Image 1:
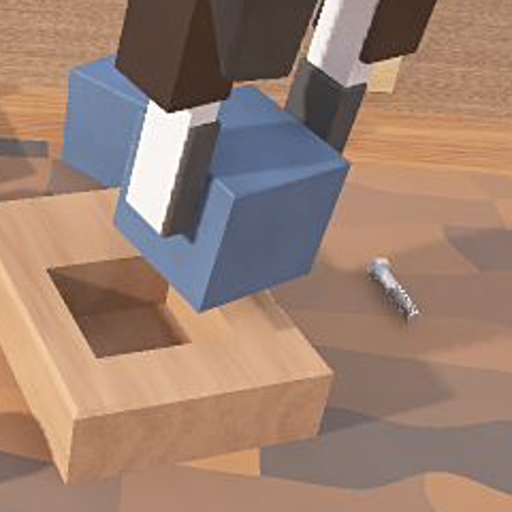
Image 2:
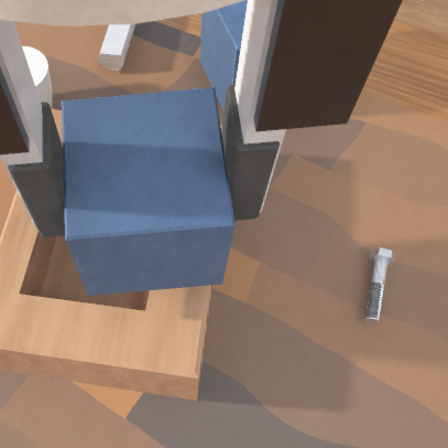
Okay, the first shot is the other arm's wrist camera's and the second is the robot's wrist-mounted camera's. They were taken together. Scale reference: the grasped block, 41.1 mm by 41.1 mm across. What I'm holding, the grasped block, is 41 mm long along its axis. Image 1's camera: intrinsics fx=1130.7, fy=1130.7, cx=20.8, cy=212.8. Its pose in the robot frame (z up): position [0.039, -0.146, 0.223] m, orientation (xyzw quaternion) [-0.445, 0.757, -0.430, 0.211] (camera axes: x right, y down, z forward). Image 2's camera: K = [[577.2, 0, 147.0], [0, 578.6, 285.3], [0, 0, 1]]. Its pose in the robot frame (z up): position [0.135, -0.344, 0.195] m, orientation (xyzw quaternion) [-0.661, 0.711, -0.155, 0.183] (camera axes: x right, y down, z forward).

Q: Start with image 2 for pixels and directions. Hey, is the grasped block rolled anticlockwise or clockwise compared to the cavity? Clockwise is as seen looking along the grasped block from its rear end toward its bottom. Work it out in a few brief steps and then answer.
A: Across its bottom, its midline runs from [87, 235] to [212, 224]
Matched to the cavity, that would run from [88, 222] to [211, 238]
So it's rolled about 14° anticlockwise
=> Anticlockwise
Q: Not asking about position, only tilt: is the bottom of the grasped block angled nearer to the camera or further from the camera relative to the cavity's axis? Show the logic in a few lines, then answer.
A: Bottom at [149, 230]
30 mm back along its center line: [145, 180]
If it were straight, that would be at [144, 169]
The difference has a component of 10.4 px nearer to the camera
At about 2.95 px/mm, that's 10.4 / 2.95 = 3.5 mm
Its rear end leans asin(3.5 / 30) = 7° that way, so its bottom points further from the camera
=> Further
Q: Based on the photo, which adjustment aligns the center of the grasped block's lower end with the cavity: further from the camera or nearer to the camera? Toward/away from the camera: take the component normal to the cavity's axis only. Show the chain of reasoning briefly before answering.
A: Image 2: bottom at [149, 230], cavity at [95, 246]
Image 1: bottom at [209, 250], cavity at [138, 301]
Let g be the gap along the axis, d the offset away from image 2's camera, and s the offset to the right in image 2
s ≈ 18.8 mm
In image 2 it looks 0.8 mm out along the axis: 0.54 g + 0.84 d - 0.07 s = 0.8
In image 1 it looks 17.7 mm out along the axis: 0.8 g + 0.4 d + 0.44 s = 17.7
Solving: g = 15.5 mm, d = -7.5 mm
=> Further
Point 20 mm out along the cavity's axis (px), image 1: [146, 244]
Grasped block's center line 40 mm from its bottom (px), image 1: [243, 137]
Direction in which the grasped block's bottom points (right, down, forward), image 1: [-0.13, 0.78, 0.62]
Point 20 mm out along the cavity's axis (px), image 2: [86, 213]
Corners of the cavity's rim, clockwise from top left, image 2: [50, 190], [166, 203], [145, 310], [19, 293]
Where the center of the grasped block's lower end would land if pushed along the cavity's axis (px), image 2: [152, 255]
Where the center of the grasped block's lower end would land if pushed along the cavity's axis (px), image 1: [201, 292]
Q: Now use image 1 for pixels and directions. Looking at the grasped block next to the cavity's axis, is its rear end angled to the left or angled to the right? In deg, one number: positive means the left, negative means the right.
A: -5
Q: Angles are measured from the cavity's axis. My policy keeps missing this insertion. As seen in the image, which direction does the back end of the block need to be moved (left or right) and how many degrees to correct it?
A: Left, 5 degrees
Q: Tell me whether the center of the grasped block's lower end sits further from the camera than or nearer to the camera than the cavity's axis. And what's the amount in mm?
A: Further, 9.6 mm
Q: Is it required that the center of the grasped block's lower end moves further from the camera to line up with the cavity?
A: No
